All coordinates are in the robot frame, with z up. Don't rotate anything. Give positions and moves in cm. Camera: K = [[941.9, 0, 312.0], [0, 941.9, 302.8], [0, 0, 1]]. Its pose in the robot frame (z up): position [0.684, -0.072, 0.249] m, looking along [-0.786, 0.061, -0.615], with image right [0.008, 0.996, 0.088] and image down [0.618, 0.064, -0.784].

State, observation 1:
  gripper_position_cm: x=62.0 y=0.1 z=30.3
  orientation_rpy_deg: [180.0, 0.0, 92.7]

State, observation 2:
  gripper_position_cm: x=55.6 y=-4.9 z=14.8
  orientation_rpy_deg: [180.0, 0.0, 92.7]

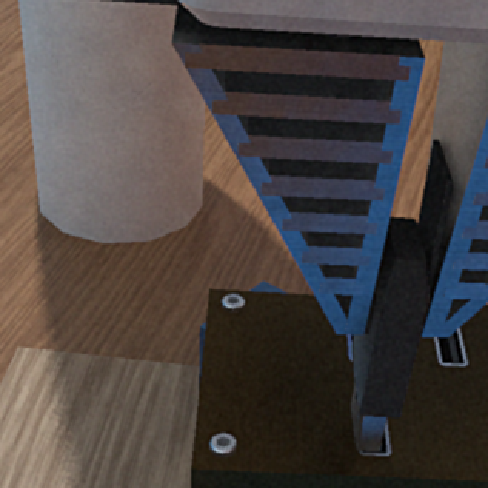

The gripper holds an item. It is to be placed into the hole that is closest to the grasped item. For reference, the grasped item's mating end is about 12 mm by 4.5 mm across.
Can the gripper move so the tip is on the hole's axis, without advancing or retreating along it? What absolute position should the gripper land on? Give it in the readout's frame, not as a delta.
x=55.6 y=-4.7 z=14.8
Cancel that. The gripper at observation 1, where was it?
x=62.0 y=0.1 z=30.3
